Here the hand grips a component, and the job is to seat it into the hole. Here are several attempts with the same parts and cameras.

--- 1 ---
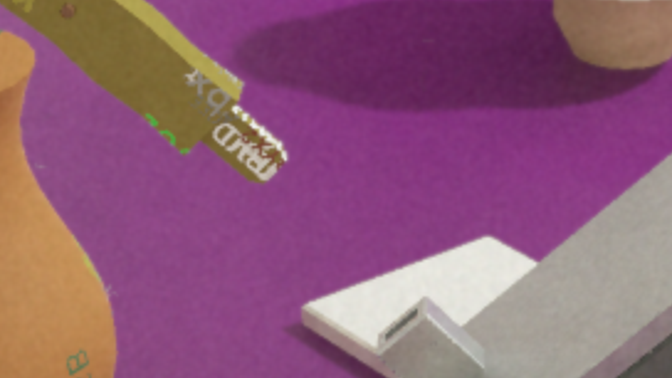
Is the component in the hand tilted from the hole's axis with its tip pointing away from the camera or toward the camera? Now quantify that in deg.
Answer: 3° toward

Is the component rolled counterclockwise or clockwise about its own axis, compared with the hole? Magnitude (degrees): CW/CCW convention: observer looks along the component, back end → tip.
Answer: 0°

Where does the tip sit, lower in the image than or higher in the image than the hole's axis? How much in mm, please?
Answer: 3.2 mm higher

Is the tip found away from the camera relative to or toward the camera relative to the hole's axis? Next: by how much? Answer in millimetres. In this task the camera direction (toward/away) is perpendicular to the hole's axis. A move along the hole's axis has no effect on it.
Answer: 0.8 mm toward

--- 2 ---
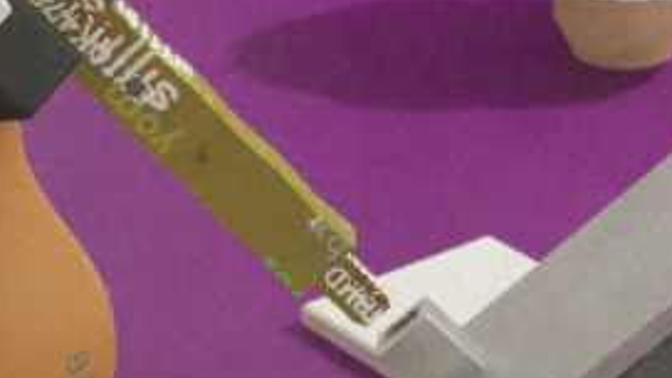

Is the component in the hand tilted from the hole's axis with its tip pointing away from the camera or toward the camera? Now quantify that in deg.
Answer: 1° away

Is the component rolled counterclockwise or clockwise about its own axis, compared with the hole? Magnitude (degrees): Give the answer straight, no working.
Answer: 5° counterclockwise

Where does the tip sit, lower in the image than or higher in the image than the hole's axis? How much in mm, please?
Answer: 0.9 mm lower

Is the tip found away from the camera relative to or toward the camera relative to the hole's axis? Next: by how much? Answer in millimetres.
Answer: 1.8 mm away

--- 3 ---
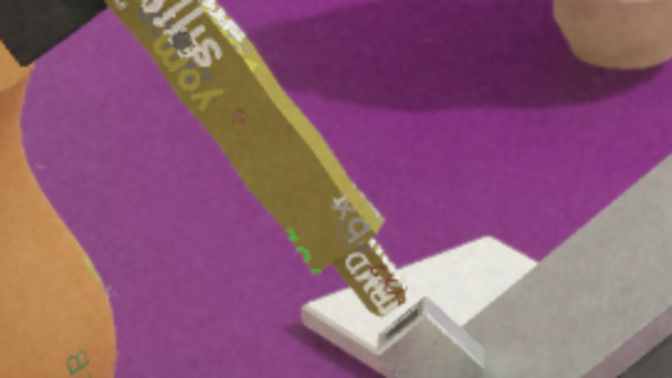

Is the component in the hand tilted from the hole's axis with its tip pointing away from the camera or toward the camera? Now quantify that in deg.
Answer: 9° toward

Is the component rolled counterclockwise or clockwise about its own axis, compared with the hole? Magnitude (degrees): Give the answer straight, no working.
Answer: 1° clockwise

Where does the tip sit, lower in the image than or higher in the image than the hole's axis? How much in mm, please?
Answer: 1.1 mm higher

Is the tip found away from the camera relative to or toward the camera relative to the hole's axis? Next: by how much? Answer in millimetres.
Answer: 2.8 mm away

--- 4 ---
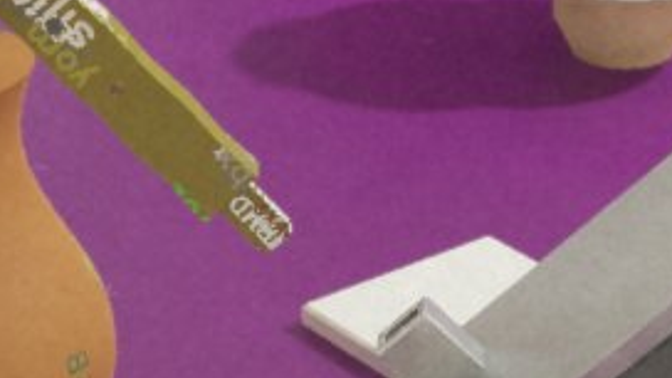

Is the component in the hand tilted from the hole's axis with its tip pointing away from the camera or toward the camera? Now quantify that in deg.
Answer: 1° toward

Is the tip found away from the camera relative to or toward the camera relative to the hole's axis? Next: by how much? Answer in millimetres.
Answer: 34.3 mm away

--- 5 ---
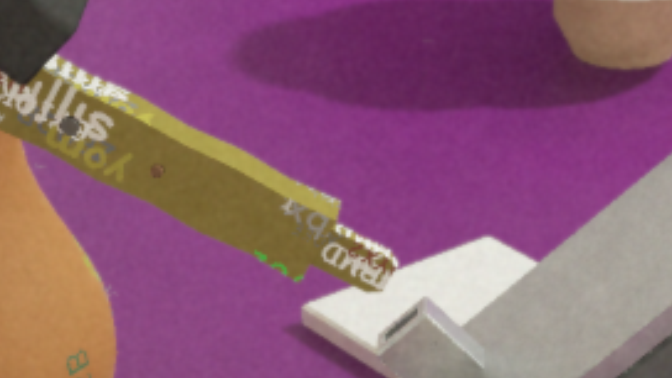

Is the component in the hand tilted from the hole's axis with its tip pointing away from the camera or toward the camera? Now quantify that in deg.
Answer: 10° toward

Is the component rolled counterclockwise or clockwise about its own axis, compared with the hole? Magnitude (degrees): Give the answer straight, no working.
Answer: 0°

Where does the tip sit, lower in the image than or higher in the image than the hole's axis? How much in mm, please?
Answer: 3.2 mm higher

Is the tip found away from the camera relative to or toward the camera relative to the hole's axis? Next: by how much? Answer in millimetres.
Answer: 1.4 mm toward

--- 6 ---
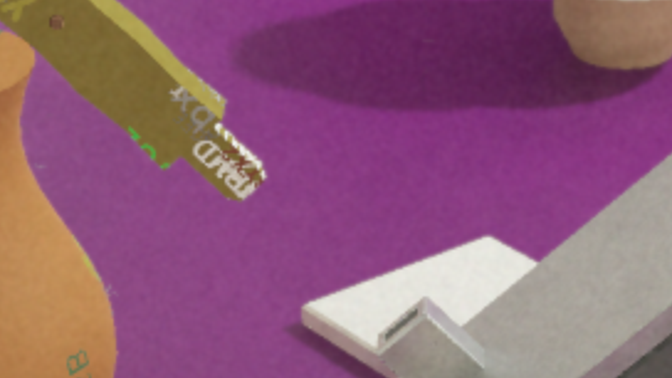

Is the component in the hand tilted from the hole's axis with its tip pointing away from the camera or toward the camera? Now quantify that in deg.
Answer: 0°

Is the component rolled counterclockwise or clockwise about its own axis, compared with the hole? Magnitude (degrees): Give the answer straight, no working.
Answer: 0°

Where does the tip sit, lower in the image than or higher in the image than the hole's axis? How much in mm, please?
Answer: 0.0 mm

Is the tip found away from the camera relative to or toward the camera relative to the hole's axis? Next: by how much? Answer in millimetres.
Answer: 0.0 mm

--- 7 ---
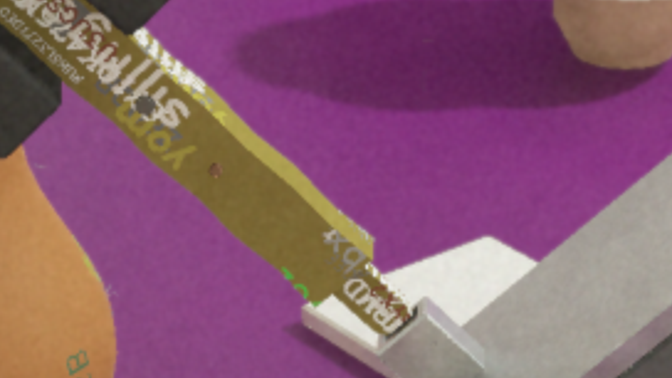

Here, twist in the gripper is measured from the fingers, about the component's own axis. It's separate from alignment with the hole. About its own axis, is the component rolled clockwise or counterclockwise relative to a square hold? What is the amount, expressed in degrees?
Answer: 11° clockwise

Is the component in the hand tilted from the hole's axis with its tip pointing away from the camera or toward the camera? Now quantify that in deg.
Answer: 0°

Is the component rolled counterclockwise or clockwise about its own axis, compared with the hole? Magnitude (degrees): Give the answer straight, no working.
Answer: 0°

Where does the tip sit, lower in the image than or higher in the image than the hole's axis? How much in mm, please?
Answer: 0.0 mm

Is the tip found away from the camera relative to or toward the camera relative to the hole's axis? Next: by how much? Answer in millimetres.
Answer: 0.0 mm

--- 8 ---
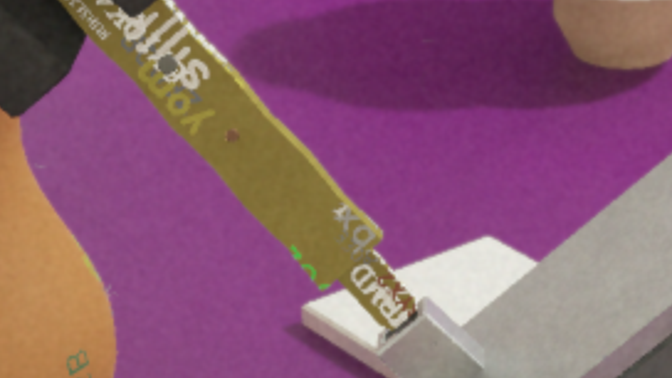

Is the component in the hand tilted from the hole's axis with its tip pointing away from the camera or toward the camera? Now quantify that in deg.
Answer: 12° toward

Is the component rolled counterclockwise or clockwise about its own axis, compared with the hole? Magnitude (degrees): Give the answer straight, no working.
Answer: 11° counterclockwise

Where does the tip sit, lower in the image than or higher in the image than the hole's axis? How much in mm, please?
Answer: 0.9 mm higher

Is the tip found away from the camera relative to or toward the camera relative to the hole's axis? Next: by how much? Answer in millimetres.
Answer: 1.1 mm toward
